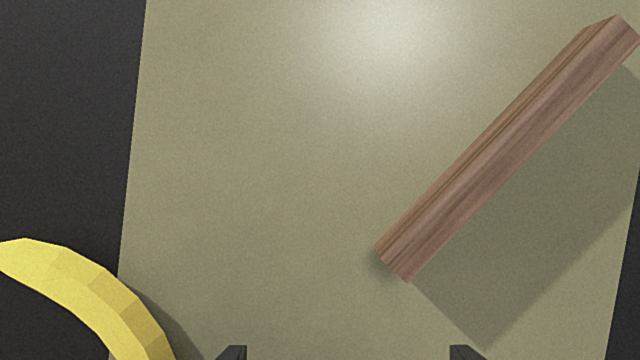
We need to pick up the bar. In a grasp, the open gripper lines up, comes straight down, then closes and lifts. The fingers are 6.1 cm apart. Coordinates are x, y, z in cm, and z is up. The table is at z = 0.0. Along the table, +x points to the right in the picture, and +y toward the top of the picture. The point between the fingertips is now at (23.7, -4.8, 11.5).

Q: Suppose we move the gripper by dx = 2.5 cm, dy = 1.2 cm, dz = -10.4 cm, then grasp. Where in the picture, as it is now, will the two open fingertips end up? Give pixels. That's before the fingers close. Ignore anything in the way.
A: (323, 245) and (445, 245)

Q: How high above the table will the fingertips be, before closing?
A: 1.2 cm

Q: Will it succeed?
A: No

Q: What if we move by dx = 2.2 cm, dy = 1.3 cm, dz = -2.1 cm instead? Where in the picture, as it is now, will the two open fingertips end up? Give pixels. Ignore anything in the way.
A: (318, 292) and (497, 291)

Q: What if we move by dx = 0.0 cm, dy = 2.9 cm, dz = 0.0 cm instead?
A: (246, 259) and (451, 259)
